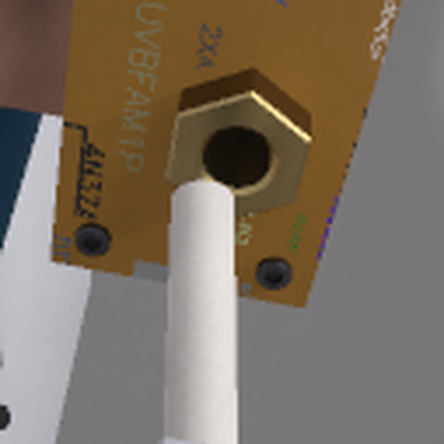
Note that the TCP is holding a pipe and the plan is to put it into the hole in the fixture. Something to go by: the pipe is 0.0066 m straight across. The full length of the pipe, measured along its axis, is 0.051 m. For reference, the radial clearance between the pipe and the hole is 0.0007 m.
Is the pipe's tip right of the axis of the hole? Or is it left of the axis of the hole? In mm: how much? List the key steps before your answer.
Leading end at (202, 200), hole at (236, 161)
Gap along the axis ≈ 11.8 mm
Pushed straight in, it lands at (210, 144)
Its miss has a component of 28.2 px left
Scale that way ≈ 8.63 px/mm
Offset = 28.2 / 8.63 = 3.3 mm
Answer: 3.3 mm left
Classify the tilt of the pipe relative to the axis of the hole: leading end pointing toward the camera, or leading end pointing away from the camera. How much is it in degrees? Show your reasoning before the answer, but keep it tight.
Leading end at (202, 200)
20 mm back along its center line: (201, 369)
If it were straight, that would be at (184, 325)
The difference has a component of 49.7 px away from the camera
At about 8.1 px/mm, that's 49.7 / 8.1 = 6.1 mm
Its back end leans asin(6.1 / 20) = 18° that way, so its leading end points toward the camera
Answer: 18° toward
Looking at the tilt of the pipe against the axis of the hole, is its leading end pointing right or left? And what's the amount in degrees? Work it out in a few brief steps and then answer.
Leading end at (202, 200)
20 mm back along its center line: (201, 369)
If it were straight, that would be at (184, 325)
The difference has a component of 20.8 px right
At about 10.98 px/mm, that's 20.8 / 10.98 = 1.9 mm
Its back end leans asin(1.9 / 20) = 5° that way, so its leading end points left
Answer: 5° left
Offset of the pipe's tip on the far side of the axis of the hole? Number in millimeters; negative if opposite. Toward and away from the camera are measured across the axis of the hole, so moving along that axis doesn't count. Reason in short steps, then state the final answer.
Leading end at (202, 200), hole at (236, 161)
Gap along the axis ≈ 11.8 mm
Pushed straight in, it lands at (210, 144)
Its miss has a component of 14.3 px toward the camera
Scale that way ≈ 7.48 px/mm
Offset = 14.3 / 7.48 = 1.9 mm
Answer: -1.9
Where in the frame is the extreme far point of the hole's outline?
(233, 190)
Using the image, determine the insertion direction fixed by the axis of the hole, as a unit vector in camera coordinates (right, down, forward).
[0.08, -0.61, 0.79]
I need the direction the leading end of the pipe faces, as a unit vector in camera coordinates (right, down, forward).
[0.01, -0.83, 0.56]
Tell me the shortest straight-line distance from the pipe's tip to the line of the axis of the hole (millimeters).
3.8
